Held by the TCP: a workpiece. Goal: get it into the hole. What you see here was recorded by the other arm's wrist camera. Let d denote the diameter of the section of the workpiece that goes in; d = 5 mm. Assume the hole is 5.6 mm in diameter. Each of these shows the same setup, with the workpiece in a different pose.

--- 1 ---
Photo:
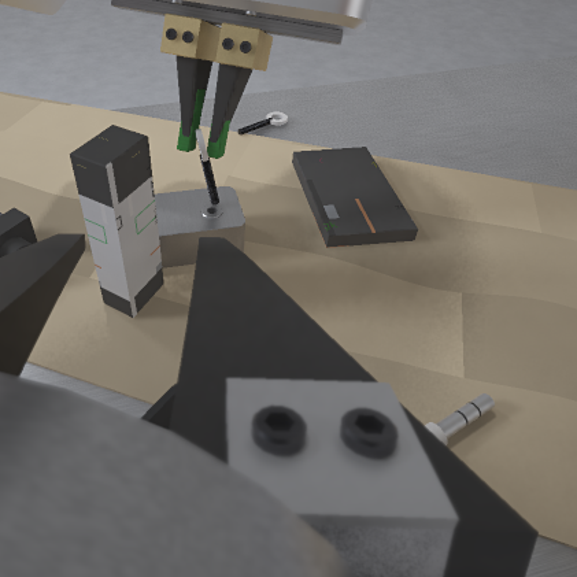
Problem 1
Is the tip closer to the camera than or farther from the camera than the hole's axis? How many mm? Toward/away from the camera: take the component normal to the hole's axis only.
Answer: 5.4 mm farther

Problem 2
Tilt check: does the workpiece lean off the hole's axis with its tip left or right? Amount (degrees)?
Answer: 11° right
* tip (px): [215, 202]
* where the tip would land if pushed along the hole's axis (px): [215, 204]

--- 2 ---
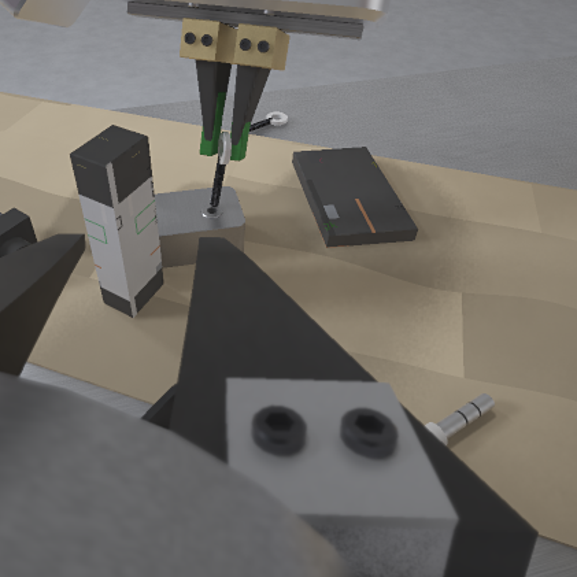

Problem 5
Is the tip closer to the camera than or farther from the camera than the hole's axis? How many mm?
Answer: 4.0 mm farther

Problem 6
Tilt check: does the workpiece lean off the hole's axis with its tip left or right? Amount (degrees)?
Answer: 8° left
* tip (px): [214, 204]
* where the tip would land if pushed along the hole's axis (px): [214, 205]

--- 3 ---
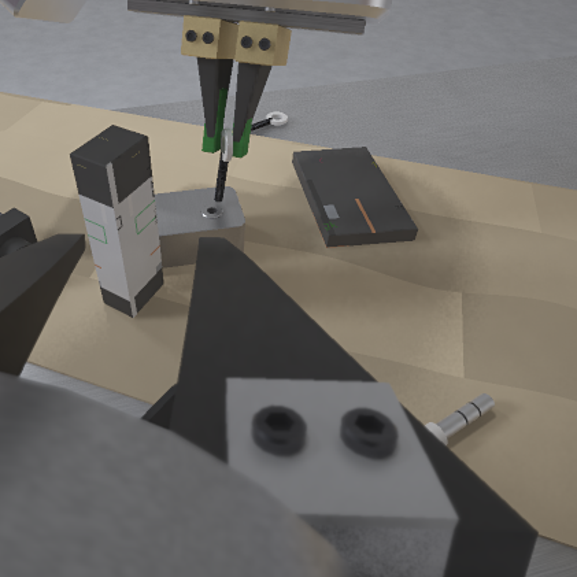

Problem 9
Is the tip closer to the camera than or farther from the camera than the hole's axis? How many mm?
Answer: 6.8 mm farther

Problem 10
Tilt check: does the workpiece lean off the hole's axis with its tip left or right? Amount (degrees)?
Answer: 7° left
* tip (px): [218, 199]
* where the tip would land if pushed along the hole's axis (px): [218, 202]

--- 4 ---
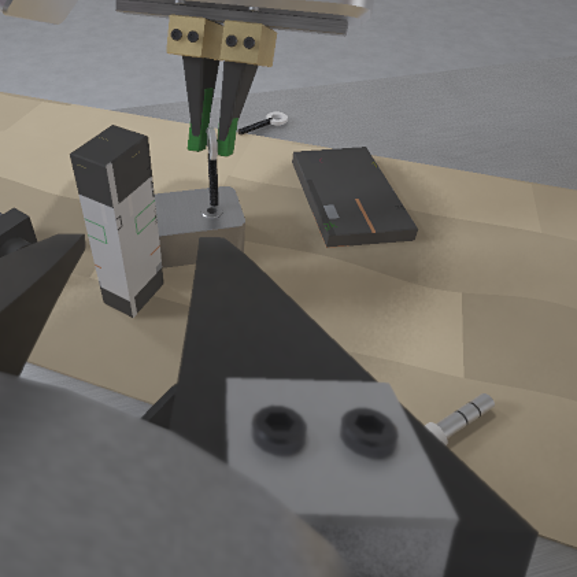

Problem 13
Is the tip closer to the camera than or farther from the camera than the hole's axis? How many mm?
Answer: 3.6 mm farther

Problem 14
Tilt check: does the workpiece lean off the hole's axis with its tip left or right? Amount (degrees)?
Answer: 2° right
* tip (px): [214, 204]
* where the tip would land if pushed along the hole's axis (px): [214, 206]

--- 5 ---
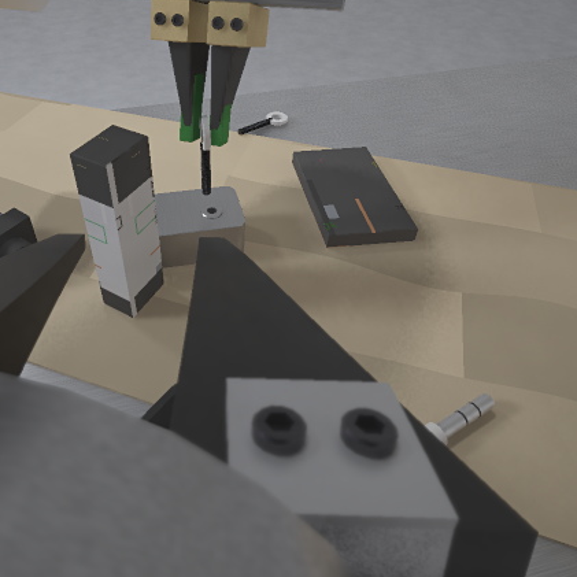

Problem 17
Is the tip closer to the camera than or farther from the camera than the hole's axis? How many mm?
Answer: 0.2 mm closer

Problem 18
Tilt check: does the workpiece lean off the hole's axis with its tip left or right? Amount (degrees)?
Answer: 0°
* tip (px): [206, 192]
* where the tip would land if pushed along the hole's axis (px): [206, 210]

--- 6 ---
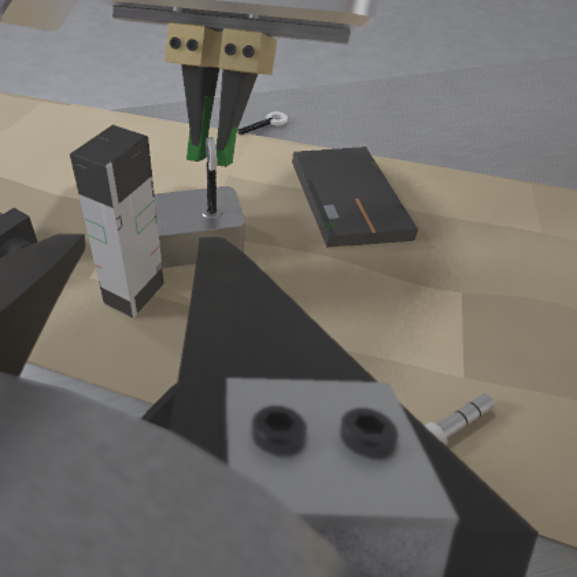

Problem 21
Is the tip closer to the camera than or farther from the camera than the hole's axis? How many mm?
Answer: 0.0 mm

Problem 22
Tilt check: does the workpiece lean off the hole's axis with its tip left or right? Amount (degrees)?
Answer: 0°
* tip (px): [211, 210]
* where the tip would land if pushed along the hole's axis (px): [211, 210]

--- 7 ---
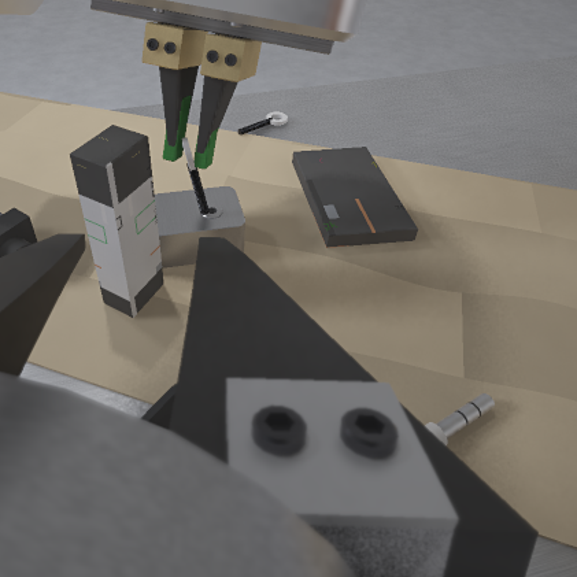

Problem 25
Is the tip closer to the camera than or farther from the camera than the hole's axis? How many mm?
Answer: 3.3 mm closer

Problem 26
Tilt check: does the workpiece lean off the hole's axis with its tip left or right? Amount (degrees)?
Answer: 12° right
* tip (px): [205, 212]
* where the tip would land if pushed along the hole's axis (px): [205, 214]

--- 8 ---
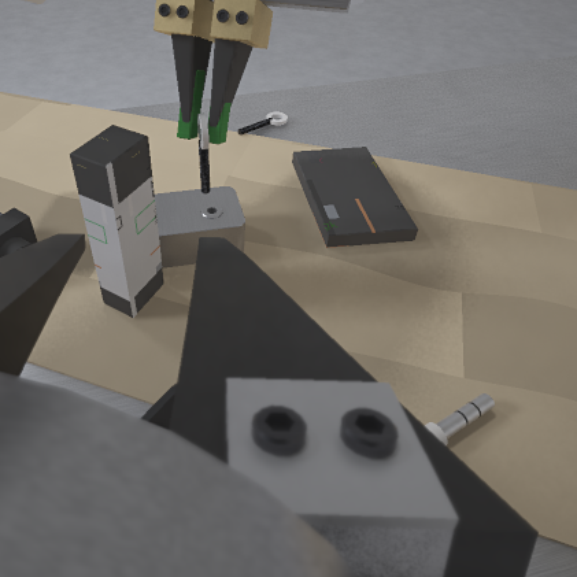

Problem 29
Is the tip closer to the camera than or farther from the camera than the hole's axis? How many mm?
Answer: 3.0 mm closer

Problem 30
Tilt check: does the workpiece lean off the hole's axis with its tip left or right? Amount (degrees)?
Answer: 1° right
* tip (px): [205, 191]
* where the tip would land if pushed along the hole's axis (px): [206, 214]
